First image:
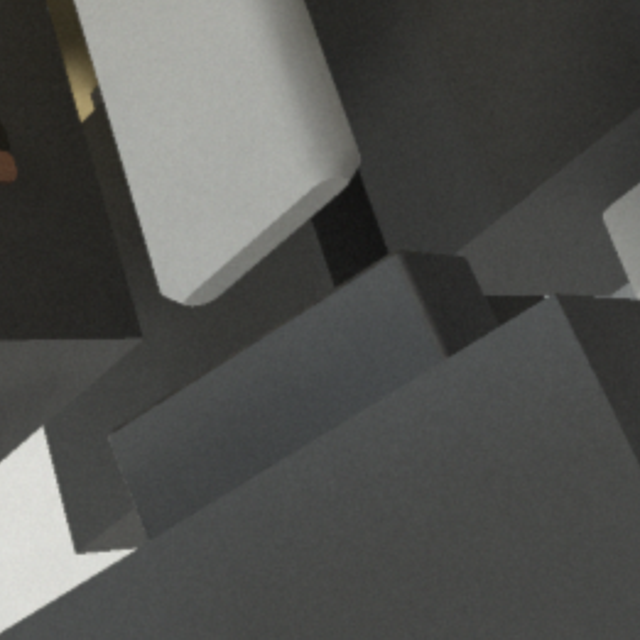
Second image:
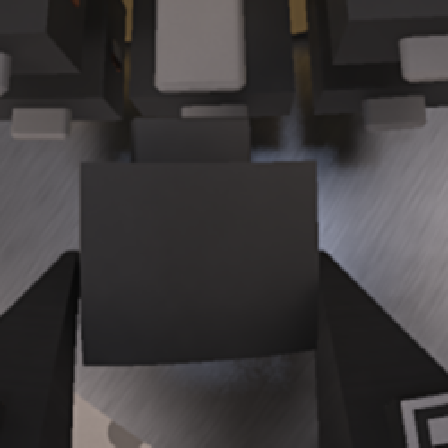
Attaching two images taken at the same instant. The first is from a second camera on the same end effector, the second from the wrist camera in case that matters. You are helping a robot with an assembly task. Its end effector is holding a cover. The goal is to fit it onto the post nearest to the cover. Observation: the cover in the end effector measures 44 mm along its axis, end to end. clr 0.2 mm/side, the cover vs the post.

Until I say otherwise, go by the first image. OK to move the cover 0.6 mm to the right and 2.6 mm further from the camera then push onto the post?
Not yet. That move goes the wrong way. Swing the cover's back end 5° to the left and 6° nearer to the camera, pivoting on its leading end. Twist it 17° anticlockwise, as seen from its back end. Shift the cover 0.6 mm to the right and 2.6 mm nearer to the camera. Then push it straight on.
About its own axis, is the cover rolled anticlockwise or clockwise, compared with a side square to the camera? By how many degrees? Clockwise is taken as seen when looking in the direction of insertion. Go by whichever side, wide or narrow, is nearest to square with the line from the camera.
28° anticlockwise
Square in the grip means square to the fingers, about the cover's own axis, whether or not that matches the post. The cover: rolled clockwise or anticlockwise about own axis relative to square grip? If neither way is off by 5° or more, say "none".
Clockwise
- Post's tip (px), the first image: (264, 243)
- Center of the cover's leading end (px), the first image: (286, 343)
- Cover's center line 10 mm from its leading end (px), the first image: (355, 500)
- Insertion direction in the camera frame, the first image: [-0.34, -0.80, 0.49]
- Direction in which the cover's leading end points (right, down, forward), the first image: [-0.43, -0.82, 0.38]
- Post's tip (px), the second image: (200, 90)
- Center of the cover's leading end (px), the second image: (189, 119)
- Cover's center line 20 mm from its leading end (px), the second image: (190, 222)
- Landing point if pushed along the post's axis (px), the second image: (189, 92)
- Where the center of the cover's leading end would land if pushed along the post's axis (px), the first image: (260, 262)
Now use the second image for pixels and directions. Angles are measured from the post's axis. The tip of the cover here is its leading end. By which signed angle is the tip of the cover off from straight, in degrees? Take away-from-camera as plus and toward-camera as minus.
-8°
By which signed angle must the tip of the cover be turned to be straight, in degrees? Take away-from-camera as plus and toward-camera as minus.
+8°
